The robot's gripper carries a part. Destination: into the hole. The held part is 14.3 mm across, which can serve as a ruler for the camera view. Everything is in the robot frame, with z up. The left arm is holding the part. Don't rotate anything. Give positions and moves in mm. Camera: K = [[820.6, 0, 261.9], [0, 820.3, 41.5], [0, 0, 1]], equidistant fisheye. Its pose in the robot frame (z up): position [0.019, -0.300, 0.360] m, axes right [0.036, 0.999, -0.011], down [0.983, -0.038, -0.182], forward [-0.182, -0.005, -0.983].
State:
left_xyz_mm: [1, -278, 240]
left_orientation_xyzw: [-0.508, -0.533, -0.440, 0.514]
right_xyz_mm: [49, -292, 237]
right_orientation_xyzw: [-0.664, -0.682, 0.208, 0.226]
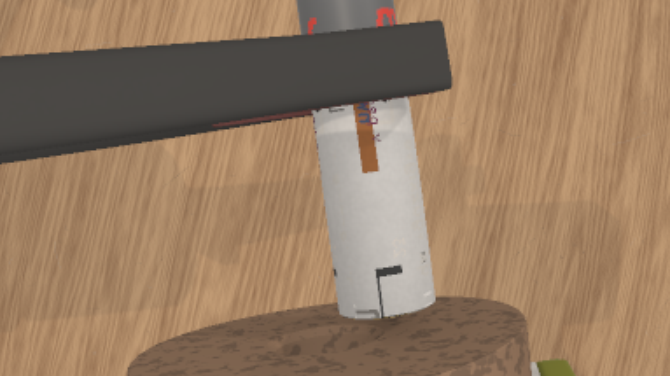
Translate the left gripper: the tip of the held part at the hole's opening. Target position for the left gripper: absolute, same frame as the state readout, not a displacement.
[5, -287, 241]
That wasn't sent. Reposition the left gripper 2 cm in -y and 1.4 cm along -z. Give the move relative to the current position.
[0, -20, -14]
